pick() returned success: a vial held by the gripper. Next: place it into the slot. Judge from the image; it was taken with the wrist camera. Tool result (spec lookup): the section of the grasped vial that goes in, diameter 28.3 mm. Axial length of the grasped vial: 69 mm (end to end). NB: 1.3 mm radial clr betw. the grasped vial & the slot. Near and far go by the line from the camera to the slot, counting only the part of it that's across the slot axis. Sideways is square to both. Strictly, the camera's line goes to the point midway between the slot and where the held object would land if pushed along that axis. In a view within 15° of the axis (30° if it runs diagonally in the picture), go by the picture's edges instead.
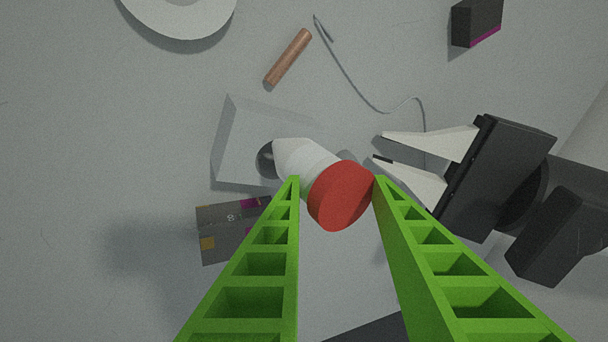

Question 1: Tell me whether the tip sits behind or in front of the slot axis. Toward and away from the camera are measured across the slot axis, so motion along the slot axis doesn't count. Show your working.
Tip at (276, 143), slot at (277, 160)
Gap along the axis ≈ 1.8 mm
Pushed straight in, it lands at (275, 142)
Its miss has a component of 15.6 px toward the viewer
Scale that way ≈ 1.28 px/mm
Offset = 15.6 / 1.28 = 12.2 mm
Answer: in front

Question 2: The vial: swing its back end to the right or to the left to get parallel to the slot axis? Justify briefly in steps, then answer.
Tip at (276, 143)
50 mm back along its center line: (323, 181)
If it were straight, that would be at (308, 187)
The difference has a component of 16.2 px to the right
At about 2.0 px/mm, that's 16.2 / 2.0 = 8.1 mm
Its back end leans asin(8.1 / 50) = 9° that way, so its tip points to the left
Answer: left
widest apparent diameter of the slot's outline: 46 px
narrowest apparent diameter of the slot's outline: 38 px
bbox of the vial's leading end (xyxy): [271, 138, 281, 148]
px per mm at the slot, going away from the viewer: 1.2
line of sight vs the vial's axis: 37°
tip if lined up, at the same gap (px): (278, 161)
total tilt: 10°
